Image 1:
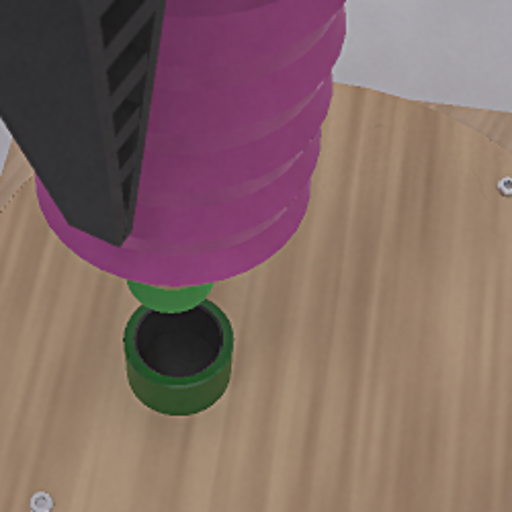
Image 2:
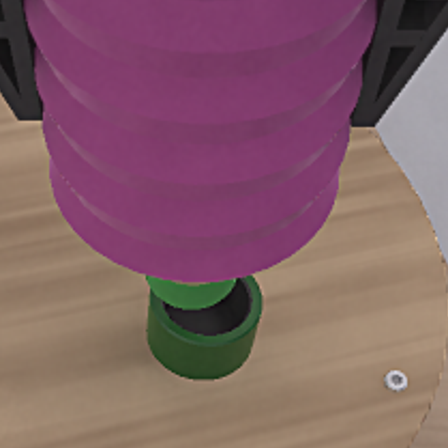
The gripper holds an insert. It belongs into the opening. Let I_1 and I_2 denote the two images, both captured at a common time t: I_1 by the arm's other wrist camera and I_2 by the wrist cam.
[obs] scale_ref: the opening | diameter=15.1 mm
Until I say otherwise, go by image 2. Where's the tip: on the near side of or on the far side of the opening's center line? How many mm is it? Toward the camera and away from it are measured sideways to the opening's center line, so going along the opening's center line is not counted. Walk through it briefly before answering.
Image 2: tip at (190, 273), opening at (206, 296)
Image 1: tip at (170, 278), opening at (178, 337)
Let g be the gap along the axis, d the offset away from image 2's camera, and s the offset to the right in image 2
s ≈ -3.2 mm
In image 2 it looks 3.2 mm out along the axis: 0.61 g + 0.8 d + 0.01 s = 3.2
In image 1 it looks 9.8 mm out along the axis: 0.52 g - 0.51 d - 0.68 s = 9.8
Solving: g = 10.7 mm, d = -4.1 mm
Answer: Near side, 4.1 mm
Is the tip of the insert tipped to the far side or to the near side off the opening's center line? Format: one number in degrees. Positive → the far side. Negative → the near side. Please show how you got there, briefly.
If it were straight, the insert would be seen about 38° from end-on
It's seen about 38° from end-on
Its rear end leans 38 - 38 = 0°
Answer: 0
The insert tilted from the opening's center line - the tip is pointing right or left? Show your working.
Tip at (190, 273)
30 mm back along its center line: (196, 128)
If it were straight, that would be at (212, 129)
The difference has a component of 15.8 px left
At about 7.57 px/mm, that's 15.8 / 7.57 = 2.1 mm
Its rear end leans asin(2.1 / 30) = 4° that way, so its tip points right
Answer: Right
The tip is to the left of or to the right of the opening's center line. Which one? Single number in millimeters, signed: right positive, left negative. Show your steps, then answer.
Tip at (190, 273), opening at (206, 296)
Gap along the axis ≈ 10.7 mm
Pushed straight in, it lands at (185, 312)
Its miss has a component of 18.8 px left
Scale that way ≈ 5.83 px/mm
Offset = 18.8 / 5.83 = 3.2 mm
Answer: -3.2
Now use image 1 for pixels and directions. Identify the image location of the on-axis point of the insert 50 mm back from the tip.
(178, 10)
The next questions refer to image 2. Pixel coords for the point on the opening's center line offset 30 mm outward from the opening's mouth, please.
(229, 169)
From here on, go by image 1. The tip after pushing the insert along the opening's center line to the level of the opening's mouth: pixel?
(171, 313)
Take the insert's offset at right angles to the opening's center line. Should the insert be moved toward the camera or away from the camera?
toward the camera
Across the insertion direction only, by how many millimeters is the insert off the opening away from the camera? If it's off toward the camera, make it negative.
+5.0 mm
